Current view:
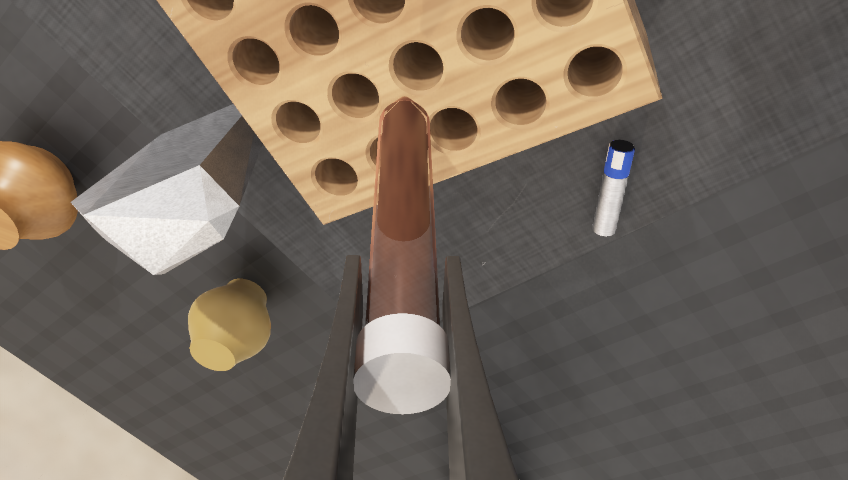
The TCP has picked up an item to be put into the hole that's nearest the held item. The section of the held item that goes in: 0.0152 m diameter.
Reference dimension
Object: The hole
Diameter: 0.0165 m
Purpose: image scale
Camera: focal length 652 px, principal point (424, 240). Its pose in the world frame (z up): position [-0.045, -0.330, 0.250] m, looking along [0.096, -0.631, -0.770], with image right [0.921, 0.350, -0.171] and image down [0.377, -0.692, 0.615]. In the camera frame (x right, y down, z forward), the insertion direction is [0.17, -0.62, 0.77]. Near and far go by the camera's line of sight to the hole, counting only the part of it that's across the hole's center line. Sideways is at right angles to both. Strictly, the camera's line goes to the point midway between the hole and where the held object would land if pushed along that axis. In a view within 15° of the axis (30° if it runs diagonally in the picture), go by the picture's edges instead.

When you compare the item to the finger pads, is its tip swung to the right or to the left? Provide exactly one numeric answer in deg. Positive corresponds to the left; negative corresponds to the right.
0
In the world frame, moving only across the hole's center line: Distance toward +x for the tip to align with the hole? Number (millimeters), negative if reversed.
-0.3
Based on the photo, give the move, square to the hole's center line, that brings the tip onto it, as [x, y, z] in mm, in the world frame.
[-0.3, 6.5, 0.0]
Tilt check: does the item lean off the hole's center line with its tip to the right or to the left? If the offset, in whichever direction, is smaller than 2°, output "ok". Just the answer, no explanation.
Left
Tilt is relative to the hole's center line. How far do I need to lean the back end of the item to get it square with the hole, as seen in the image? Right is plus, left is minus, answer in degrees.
-11°
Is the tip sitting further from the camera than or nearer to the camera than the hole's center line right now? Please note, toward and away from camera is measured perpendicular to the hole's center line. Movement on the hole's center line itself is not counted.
Further
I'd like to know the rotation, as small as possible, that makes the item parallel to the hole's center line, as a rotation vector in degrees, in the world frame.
[3, -11, 0]
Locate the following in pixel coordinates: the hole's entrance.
(417, 68)
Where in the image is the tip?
(404, 101)
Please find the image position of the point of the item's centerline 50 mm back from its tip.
(403, 195)
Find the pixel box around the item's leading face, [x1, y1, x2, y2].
[398, 96, 410, 107]
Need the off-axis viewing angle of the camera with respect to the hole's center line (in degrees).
26°
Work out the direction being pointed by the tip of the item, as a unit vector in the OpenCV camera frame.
[-0.02, -0.64, 0.77]
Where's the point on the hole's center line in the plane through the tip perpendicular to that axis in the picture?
(410, 83)
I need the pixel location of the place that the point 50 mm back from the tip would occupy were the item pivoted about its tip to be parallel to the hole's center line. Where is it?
(366, 190)
